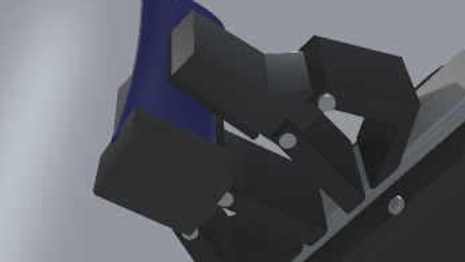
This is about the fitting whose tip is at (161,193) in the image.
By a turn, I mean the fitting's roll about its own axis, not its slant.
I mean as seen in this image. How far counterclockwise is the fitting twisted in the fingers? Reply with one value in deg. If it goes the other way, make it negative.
+9.4
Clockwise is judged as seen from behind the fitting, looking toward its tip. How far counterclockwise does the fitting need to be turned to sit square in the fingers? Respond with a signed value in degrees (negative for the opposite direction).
+9.4
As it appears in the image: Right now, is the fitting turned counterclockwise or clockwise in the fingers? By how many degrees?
Counterclockwise, 9.4°
